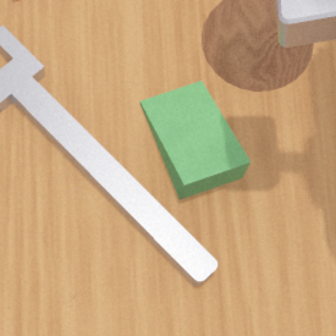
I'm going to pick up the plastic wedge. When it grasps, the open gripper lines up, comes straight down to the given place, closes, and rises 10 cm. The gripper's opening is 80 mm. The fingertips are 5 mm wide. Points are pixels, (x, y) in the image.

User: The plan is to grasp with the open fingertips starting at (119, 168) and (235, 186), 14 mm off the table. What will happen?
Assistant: It slips out as the fingers close.
